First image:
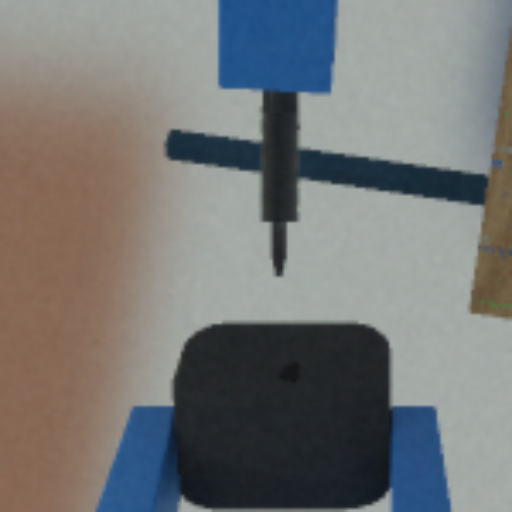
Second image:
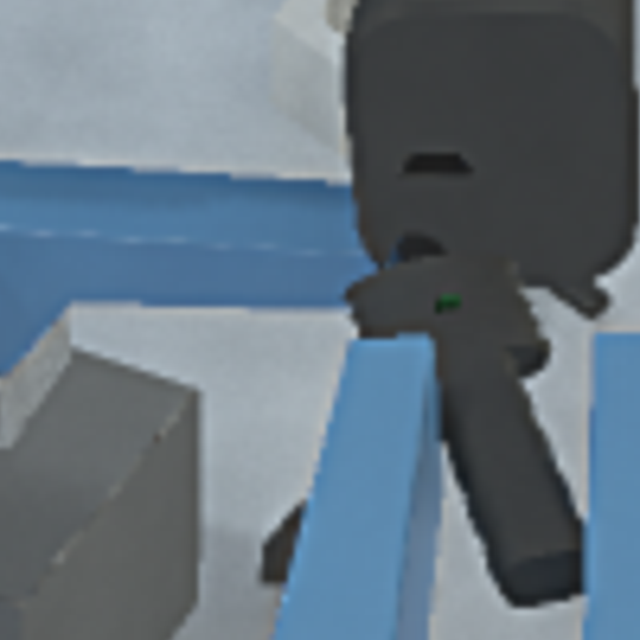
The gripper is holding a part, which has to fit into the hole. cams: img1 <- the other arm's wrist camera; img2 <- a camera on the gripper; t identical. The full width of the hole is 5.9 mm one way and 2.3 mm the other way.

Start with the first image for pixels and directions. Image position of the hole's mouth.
(290, 371)
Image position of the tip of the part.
(279, 276)
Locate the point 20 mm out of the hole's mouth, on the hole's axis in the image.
(285, 223)
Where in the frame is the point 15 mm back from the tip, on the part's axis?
(280, 153)
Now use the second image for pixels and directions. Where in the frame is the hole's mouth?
(435, 164)
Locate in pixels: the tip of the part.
(411, 237)
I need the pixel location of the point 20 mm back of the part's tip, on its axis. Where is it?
(467, 376)
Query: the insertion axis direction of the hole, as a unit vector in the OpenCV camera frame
[-0.02, -0.47, 0.88]
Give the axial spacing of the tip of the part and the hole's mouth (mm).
13.5 mm
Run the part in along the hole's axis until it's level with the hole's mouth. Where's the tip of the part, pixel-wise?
(425, 155)
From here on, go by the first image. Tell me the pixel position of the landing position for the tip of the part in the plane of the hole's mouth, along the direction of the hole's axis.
(282, 374)
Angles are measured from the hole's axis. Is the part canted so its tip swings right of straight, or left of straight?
Left
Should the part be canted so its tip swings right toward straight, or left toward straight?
Right
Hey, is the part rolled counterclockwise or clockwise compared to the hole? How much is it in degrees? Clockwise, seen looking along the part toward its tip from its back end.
0°
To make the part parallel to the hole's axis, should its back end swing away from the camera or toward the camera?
Toward
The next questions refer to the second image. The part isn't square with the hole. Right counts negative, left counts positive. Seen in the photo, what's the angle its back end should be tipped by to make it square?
17°
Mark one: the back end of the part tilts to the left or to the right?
right
